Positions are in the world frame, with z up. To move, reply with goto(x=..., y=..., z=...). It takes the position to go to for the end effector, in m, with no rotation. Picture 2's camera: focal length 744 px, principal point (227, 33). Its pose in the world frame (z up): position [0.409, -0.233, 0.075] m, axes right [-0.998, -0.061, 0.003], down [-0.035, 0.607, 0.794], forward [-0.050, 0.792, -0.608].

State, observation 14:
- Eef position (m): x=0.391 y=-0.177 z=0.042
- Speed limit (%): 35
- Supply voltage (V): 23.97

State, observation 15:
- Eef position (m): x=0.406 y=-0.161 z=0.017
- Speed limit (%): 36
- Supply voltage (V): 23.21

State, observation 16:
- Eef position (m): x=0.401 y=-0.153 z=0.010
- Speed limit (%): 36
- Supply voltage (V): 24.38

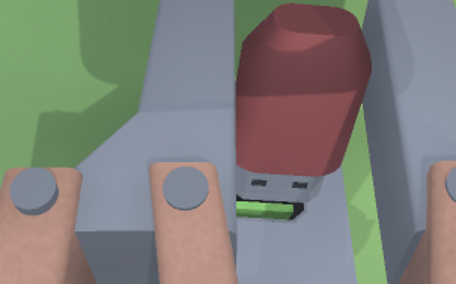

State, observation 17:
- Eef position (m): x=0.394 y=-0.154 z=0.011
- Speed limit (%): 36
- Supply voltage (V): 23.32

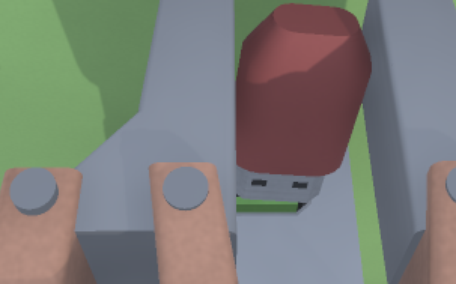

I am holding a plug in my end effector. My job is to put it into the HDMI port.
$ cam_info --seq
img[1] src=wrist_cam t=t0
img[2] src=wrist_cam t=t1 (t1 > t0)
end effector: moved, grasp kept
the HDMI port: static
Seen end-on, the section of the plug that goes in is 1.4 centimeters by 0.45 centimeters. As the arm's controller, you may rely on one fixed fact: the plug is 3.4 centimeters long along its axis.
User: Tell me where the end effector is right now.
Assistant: x=0.394 y=-0.154 z=0.011

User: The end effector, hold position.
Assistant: goto(x=0.394, y=-0.154, z=0.011)

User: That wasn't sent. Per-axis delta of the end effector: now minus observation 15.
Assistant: x=-0.012 y=0.007 z=-0.006

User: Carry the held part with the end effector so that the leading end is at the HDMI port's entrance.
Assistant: goto(x=0.394, y=-0.142, z=0.007)
